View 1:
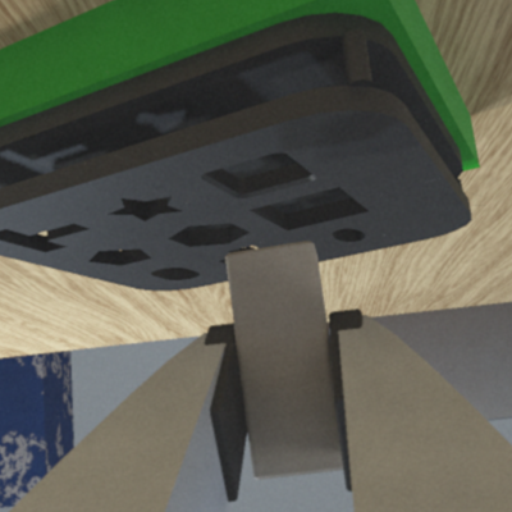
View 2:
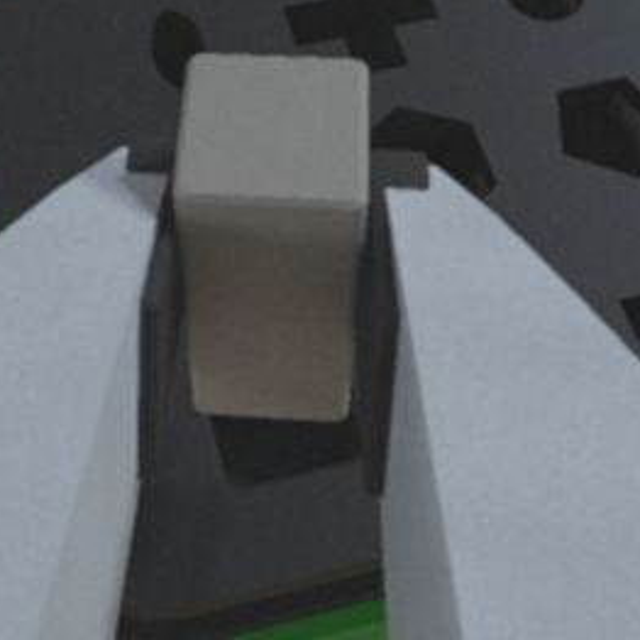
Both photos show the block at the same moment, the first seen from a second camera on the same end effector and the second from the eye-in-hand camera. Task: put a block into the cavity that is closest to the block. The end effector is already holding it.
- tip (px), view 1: x=273, y=254
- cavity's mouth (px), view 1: x=259, y=177
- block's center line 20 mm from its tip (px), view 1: x=284, y=338
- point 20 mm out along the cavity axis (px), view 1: x=268, y=256
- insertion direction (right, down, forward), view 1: [-0.10, -0.97, 0.24]
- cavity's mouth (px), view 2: x=279, y=403
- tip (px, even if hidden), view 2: x=273, y=349
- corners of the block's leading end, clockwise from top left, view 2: x=209, y=285, x=344, y=292, x=342, y=419, x=198, y=410
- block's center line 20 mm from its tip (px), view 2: x=273, y=271
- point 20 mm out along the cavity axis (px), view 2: x=282, y=345
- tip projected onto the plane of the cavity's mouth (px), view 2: x=270, y=407
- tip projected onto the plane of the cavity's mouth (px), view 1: x=264, y=175
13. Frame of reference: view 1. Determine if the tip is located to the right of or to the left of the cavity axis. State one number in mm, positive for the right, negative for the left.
1.2
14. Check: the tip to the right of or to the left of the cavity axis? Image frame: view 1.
right
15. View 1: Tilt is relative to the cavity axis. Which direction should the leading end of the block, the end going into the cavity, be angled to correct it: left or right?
right
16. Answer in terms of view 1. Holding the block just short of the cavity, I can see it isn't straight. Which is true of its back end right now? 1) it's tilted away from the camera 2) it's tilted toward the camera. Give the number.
1
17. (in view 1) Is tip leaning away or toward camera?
toward
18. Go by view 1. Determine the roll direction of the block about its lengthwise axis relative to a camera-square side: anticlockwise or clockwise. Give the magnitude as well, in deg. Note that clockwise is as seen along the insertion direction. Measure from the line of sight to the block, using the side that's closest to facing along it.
5 degrees anticlockwise
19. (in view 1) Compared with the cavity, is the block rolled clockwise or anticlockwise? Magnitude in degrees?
18 degrees clockwise
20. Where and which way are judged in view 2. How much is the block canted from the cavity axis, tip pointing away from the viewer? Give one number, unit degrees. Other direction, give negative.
-4
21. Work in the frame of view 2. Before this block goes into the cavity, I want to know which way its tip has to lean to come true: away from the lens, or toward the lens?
Away from the lens
